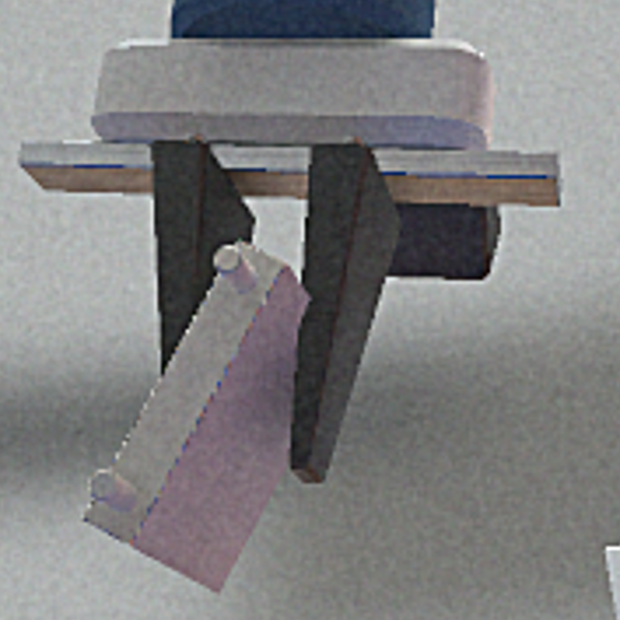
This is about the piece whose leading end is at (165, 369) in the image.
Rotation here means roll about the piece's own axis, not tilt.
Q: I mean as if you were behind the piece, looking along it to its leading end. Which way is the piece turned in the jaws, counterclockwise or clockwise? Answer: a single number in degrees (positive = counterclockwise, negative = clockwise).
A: 22.0
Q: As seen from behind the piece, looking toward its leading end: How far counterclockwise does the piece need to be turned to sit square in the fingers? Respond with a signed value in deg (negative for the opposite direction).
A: -22.0
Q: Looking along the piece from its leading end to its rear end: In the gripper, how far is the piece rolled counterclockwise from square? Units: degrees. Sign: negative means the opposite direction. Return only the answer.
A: -22.0
